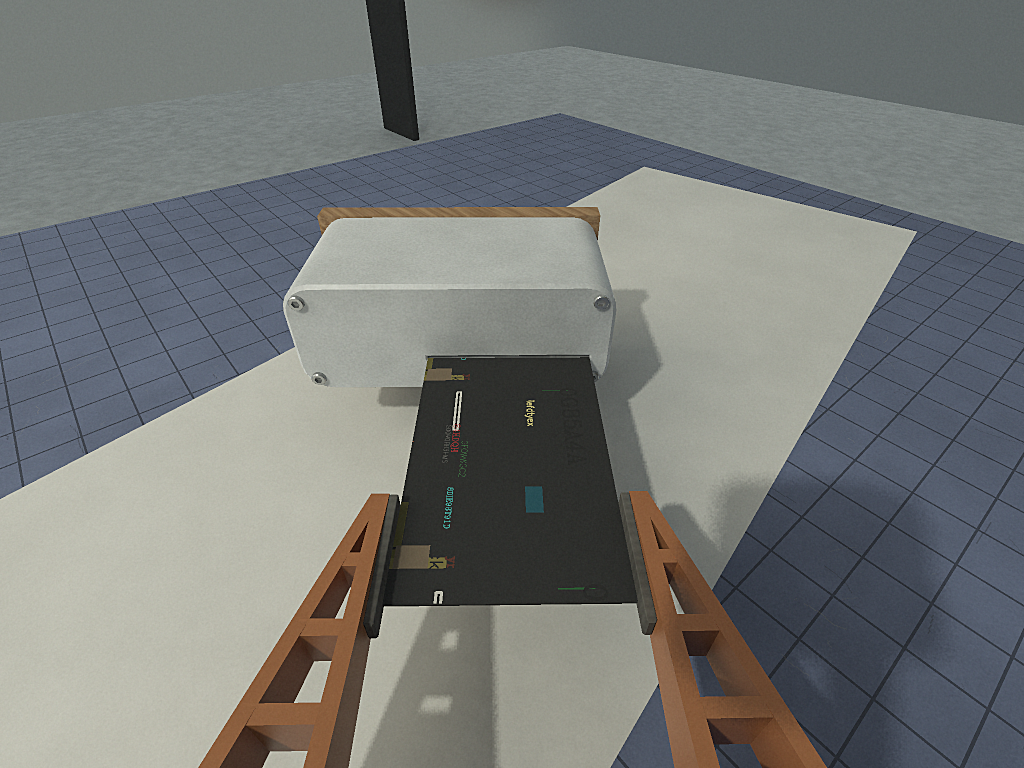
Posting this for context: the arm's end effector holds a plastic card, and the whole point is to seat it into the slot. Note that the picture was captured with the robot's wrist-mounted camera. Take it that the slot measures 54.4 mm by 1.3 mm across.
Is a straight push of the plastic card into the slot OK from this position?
Yes. It's lined up and straight, so push it straight in.
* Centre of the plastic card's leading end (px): (508, 358)
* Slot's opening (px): (508, 357)
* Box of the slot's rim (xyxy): [430, 355, 586, 359]
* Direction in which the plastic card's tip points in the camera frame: [-0.01, -0.65, 0.76]
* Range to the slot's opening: 17.9 cm
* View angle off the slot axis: 37°

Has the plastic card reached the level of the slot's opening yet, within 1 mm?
Yes
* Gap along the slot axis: 0.2 mm
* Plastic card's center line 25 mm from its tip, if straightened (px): (509, 408)
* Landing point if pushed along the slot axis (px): (508, 358)
